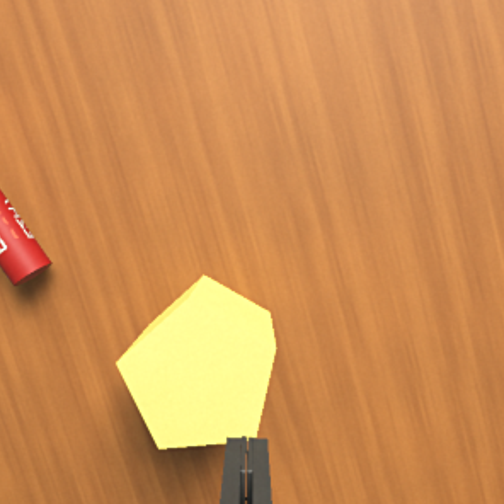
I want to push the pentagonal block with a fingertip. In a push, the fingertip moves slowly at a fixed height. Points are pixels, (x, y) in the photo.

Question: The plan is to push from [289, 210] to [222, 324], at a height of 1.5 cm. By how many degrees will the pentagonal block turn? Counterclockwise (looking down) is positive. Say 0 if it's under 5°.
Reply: 0
